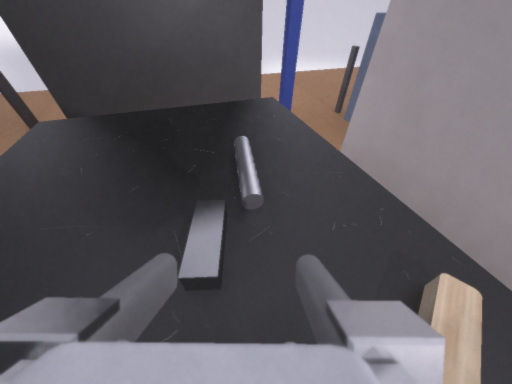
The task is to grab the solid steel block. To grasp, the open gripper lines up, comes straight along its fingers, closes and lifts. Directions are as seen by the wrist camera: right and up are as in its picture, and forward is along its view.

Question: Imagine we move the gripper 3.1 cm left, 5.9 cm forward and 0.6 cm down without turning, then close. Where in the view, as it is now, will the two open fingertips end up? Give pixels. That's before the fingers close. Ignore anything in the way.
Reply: [168, 250] and [242, 251]

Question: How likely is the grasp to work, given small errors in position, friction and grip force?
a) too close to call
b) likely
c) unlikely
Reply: b
